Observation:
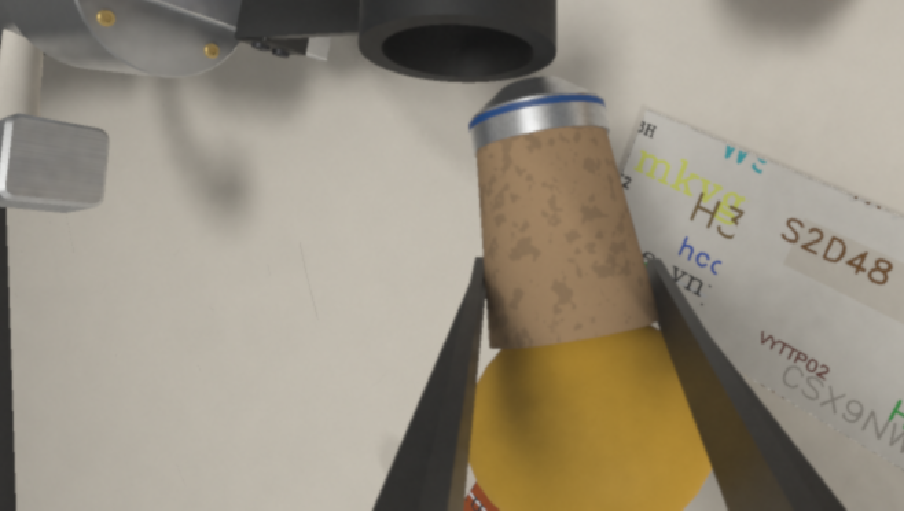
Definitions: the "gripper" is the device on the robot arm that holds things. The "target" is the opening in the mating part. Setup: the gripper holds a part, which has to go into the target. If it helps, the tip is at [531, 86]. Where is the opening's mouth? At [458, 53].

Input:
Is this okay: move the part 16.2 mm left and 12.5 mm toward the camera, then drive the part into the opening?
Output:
No. Swing the part's back end 10° left, pivoting on its tip. Then make that move, and slide it straight in.
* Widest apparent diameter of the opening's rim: 153 px
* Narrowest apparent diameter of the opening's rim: 52 px
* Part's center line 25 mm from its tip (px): [550, 193]
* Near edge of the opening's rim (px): [454, 24]
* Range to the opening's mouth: 15.0 cm
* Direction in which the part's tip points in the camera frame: [-0.16, -0.98, 0.14]
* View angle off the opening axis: 70°
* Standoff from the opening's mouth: 3.2 mm
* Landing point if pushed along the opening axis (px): [531, 73]
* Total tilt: 10°
